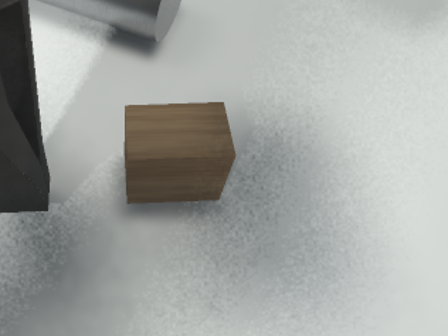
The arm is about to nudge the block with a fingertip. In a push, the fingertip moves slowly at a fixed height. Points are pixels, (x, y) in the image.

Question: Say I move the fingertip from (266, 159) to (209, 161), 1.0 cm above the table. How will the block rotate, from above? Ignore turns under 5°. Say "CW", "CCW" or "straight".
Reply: straight
